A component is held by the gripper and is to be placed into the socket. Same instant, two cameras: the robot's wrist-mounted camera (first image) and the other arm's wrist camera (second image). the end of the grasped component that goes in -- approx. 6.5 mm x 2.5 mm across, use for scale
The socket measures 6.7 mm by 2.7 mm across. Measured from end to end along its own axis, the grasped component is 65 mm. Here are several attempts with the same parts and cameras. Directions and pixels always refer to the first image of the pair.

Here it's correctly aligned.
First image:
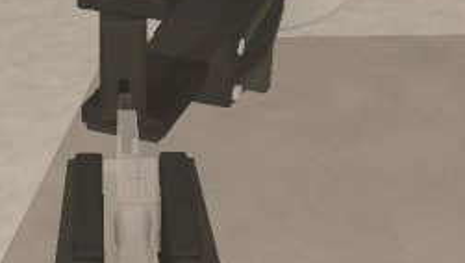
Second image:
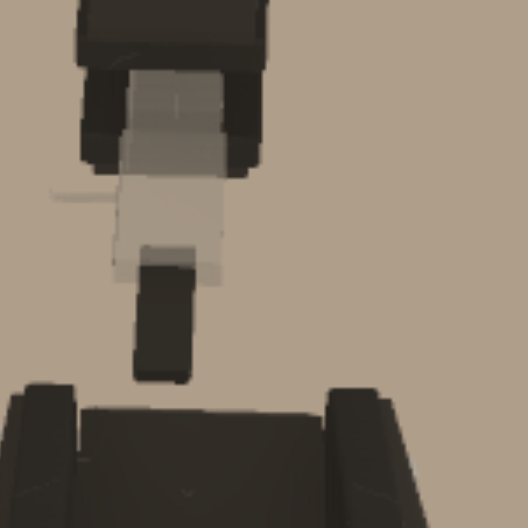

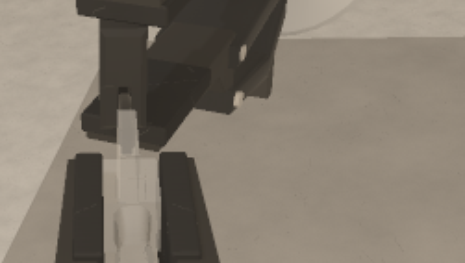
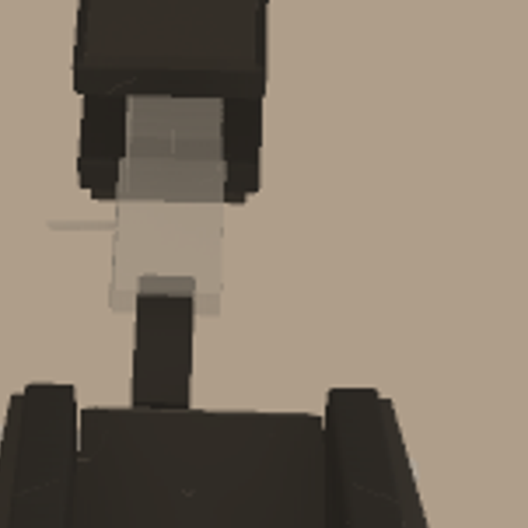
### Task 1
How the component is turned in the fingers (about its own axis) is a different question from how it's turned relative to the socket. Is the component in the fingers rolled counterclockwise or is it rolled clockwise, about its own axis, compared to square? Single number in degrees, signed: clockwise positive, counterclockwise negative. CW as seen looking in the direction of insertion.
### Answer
0.0
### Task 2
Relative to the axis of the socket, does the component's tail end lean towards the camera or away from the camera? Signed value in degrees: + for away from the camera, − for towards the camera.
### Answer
0.0
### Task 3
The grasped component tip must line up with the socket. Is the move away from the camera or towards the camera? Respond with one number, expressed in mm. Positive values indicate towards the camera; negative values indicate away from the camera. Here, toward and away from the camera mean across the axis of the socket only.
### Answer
0.0
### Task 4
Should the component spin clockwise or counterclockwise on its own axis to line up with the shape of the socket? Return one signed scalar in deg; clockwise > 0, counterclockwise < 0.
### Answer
0.0
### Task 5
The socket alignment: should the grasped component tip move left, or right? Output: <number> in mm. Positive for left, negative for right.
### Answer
0.0

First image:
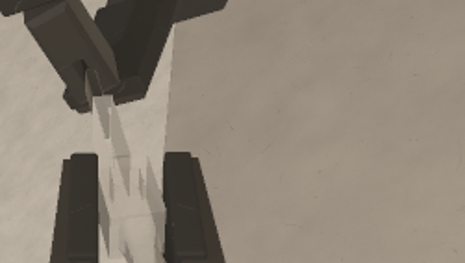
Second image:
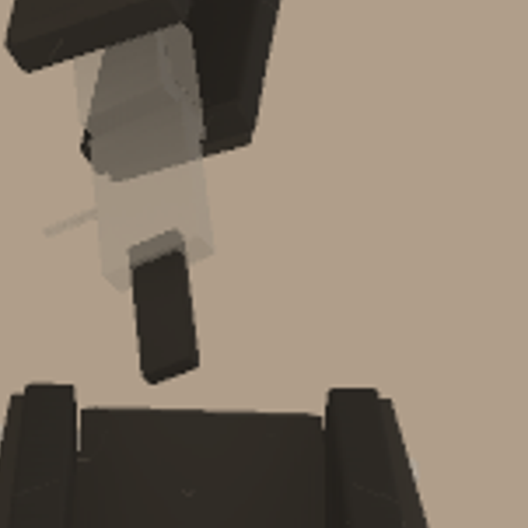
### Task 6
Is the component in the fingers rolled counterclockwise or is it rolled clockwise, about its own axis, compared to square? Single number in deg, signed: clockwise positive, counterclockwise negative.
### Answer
0.9
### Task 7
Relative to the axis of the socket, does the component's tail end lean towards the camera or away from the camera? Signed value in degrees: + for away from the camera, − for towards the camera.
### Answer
6.3
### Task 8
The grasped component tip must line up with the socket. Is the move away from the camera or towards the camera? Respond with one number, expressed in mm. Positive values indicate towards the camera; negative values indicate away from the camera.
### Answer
-1.5
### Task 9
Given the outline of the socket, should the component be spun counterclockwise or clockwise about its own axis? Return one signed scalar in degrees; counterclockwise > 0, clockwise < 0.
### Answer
28.6
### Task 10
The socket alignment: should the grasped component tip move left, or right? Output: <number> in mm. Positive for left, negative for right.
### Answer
1.1

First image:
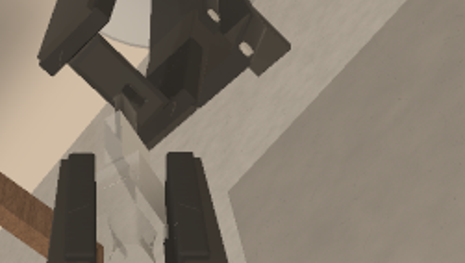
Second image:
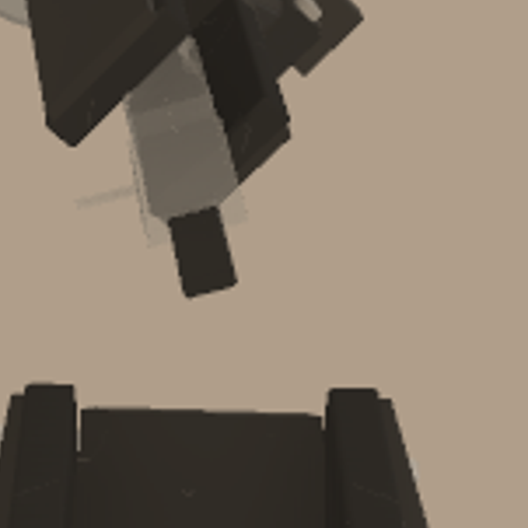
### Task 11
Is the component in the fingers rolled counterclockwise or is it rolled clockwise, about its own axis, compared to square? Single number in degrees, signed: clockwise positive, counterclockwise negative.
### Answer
-31.7
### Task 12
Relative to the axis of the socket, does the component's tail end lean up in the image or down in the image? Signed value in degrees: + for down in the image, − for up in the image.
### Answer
19.0
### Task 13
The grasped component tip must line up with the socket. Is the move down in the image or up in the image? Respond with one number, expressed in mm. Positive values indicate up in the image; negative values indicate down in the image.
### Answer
-0.7
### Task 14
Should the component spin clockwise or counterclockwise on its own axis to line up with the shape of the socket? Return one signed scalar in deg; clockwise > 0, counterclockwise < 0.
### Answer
-13.1
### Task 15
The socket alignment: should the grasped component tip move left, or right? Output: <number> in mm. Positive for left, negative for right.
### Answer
-6.0
